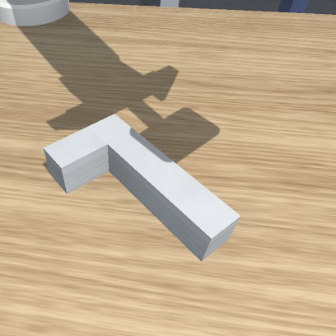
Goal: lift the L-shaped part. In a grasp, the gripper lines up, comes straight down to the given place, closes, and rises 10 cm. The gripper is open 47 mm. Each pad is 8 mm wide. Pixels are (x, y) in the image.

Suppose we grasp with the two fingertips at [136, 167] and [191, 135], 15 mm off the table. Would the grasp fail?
Yes.
